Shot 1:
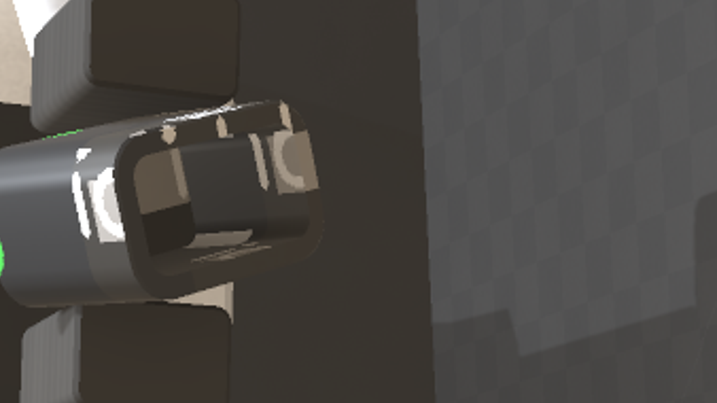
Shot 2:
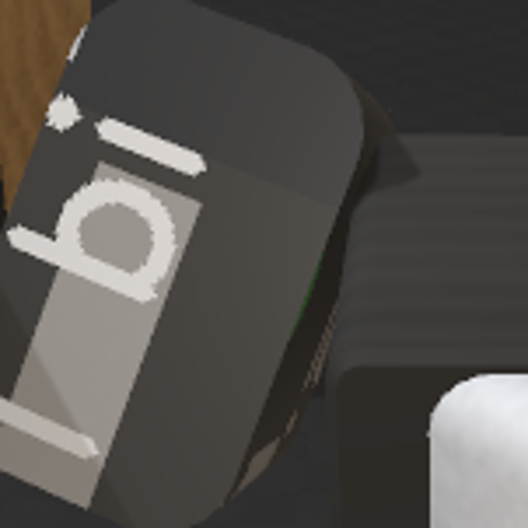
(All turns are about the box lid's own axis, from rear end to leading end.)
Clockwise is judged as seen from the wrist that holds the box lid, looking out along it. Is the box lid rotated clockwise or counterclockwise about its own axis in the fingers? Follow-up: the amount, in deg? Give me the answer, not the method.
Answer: Clockwise, 20.7°
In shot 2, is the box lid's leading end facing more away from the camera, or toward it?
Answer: Away
